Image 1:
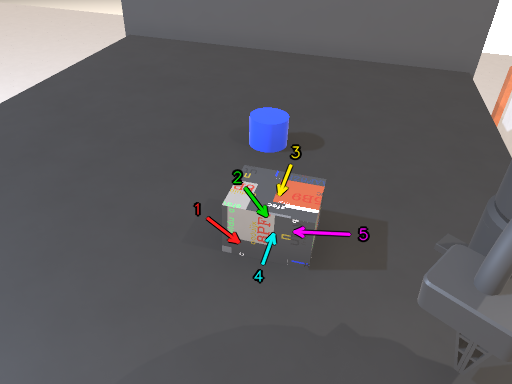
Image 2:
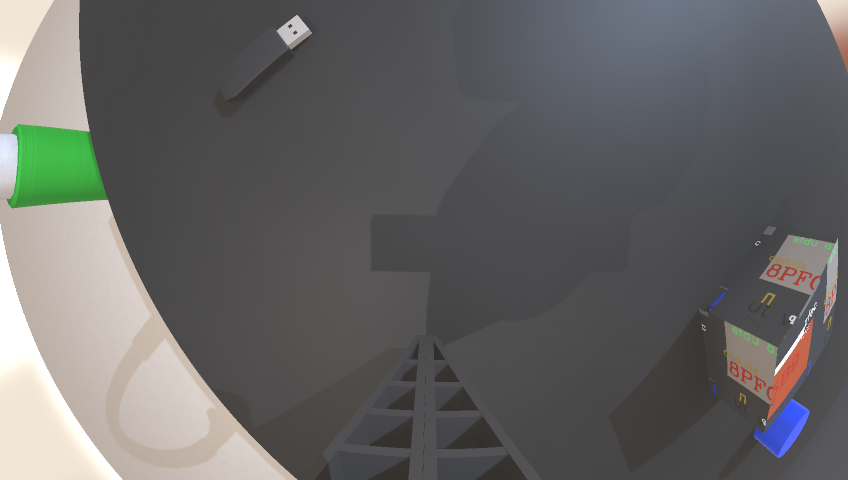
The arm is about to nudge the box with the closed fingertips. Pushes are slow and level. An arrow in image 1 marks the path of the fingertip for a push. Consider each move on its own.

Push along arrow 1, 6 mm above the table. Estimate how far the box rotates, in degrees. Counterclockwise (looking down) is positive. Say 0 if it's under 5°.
26

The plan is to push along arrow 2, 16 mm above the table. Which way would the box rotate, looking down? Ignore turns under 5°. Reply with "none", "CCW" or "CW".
CCW
